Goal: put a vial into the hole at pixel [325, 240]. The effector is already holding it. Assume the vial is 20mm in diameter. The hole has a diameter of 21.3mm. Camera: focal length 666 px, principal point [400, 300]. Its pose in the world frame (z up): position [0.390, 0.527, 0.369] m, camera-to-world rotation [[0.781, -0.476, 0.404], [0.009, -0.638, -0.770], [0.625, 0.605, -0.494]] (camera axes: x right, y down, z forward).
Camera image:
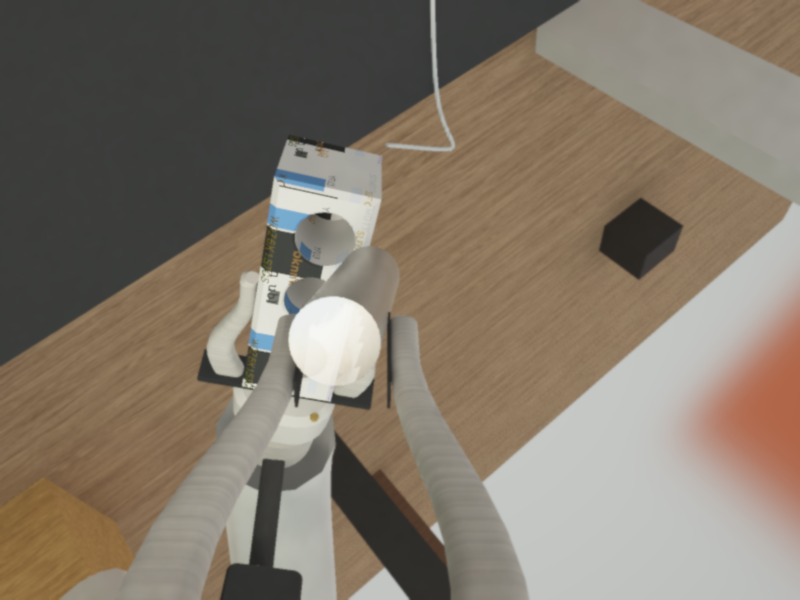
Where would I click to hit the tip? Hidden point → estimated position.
[370, 275]
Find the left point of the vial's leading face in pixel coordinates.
[343, 272]
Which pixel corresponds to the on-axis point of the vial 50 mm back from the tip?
[352, 308]
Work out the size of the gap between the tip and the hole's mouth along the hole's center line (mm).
14.3 mm
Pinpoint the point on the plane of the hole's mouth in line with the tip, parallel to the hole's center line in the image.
[371, 254]
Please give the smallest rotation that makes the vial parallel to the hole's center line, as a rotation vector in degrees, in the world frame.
[17, 4, 12]
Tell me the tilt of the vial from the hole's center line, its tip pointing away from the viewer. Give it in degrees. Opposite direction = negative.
+20.6
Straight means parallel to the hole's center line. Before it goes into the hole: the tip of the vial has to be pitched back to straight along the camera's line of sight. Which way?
Toward the lens
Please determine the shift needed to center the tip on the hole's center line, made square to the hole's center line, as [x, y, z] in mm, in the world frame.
[-11.6, 5.3, -11.0]
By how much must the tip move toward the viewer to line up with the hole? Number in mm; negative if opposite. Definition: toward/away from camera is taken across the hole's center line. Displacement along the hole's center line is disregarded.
+3.6
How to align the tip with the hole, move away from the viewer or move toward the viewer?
toward
